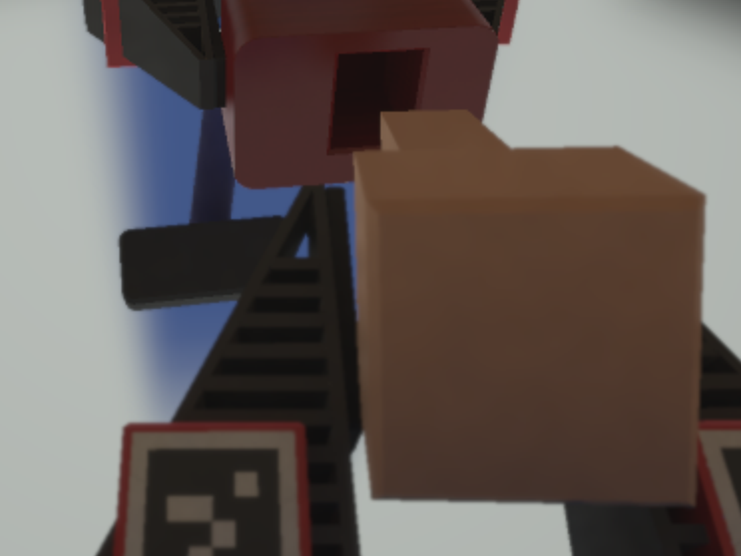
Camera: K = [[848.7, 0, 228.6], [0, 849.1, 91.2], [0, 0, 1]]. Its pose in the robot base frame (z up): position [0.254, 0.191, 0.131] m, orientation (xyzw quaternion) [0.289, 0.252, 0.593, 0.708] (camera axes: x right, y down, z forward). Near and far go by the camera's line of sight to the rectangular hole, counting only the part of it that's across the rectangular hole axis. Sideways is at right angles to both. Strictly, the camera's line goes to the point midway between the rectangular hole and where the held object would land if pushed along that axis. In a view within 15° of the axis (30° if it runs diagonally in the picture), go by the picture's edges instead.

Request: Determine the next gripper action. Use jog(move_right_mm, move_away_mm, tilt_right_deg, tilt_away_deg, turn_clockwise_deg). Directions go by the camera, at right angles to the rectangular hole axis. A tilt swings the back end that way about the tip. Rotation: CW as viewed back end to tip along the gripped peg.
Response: jog(-2.4, 0.4, -1, 28, 2)
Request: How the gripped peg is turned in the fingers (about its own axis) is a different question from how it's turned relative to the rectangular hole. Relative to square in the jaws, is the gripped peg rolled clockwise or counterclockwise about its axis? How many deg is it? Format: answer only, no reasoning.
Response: 2° counterclockwise
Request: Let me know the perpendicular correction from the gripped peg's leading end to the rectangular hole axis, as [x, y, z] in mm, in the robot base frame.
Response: [-0.8, -1.8, 1.4]
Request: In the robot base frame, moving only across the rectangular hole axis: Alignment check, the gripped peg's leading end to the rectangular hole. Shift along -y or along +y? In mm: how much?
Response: 1.8 mm -y
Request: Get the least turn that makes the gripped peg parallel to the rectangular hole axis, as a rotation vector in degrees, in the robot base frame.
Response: [10, 24, -11]
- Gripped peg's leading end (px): [424, 168]
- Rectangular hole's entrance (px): [376, 103]
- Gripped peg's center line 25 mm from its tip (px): [448, 211]
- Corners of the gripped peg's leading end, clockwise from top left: [380, 111], [466, 109], [467, 225], [382, 226]
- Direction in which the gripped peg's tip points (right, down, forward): [0.10, -0.14, 0.99]
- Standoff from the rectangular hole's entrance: 21.3 mm
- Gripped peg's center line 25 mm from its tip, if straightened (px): [479, 283]
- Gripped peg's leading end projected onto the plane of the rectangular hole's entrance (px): [388, 95]
